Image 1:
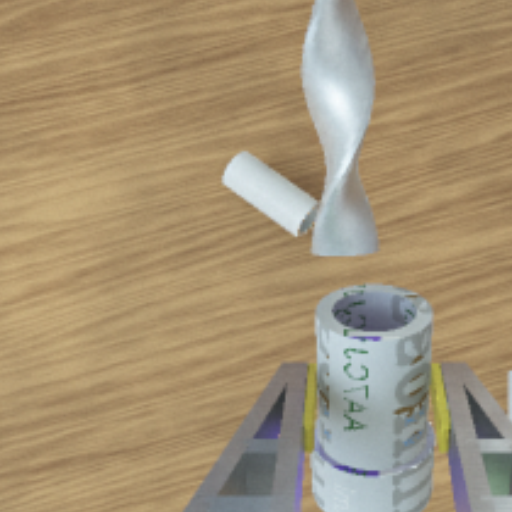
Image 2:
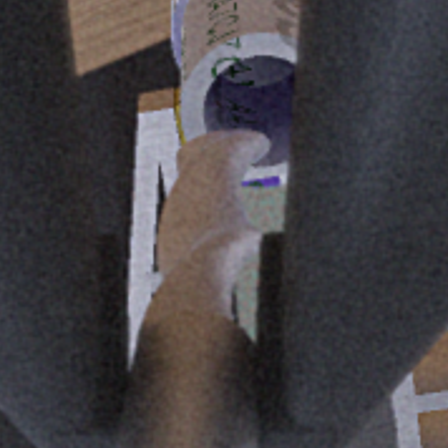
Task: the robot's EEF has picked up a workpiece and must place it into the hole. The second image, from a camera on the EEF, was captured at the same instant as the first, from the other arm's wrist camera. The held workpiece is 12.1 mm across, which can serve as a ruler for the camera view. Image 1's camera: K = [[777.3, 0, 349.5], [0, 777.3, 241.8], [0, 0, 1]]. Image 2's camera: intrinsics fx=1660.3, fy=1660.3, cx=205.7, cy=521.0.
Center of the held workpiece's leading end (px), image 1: (345, 251)
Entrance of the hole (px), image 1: (374, 310)
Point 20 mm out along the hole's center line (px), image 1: (375, 207)
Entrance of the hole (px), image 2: (262, 112)
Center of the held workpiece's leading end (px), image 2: (222, 151)
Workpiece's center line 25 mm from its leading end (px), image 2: (213, 228)
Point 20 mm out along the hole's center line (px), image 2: (267, 181)
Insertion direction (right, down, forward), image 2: [-0.01, -0.61, 0.79]
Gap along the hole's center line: 11.4 mm
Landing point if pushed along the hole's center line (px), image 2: (221, 112)
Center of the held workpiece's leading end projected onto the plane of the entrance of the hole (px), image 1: (345, 308)
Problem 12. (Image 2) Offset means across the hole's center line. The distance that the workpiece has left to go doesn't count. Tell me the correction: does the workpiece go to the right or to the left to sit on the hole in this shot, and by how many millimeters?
To the right, 5.3 millimeters
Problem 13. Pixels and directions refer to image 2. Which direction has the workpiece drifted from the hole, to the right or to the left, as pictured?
It has drifted to the left.
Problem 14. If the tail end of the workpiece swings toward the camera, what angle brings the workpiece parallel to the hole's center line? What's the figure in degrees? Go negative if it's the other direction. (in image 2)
-6
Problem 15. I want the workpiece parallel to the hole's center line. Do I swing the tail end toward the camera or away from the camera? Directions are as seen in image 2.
Away
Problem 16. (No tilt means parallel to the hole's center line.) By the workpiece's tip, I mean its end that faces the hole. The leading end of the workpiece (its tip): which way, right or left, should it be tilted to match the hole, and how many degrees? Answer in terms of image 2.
Left, 3°
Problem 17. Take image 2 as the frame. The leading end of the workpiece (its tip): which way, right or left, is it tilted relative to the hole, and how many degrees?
Right, 3°
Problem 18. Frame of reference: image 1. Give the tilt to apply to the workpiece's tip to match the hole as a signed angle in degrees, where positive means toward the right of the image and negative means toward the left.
-2°
